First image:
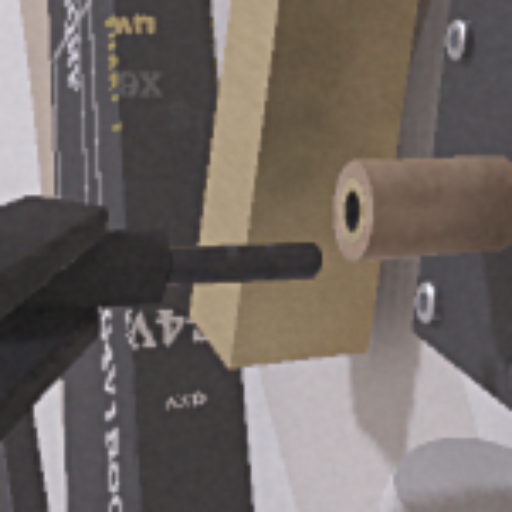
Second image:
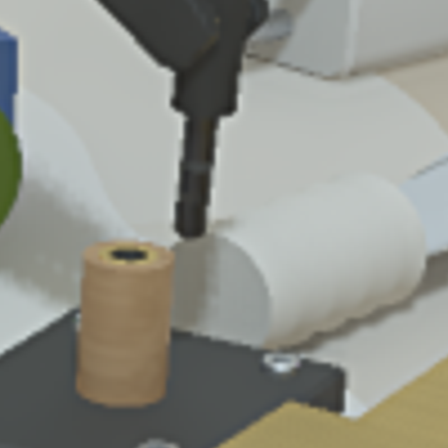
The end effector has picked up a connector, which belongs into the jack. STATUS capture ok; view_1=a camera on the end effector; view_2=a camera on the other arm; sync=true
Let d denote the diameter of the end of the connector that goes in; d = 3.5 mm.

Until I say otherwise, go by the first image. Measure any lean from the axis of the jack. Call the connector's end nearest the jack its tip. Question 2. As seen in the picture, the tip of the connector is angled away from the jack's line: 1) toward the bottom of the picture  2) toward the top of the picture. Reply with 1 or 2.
1

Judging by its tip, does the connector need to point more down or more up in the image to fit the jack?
up

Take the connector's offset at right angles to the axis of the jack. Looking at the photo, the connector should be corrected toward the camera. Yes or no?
Yes

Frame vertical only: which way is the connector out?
Toward the bottom

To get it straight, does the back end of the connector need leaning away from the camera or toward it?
Toward the camera

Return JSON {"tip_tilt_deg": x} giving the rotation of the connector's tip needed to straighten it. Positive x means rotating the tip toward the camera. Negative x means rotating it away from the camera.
{"tip_tilt_deg": -3}

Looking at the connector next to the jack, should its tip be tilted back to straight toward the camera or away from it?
Its tip should be tilted back away from the camera.
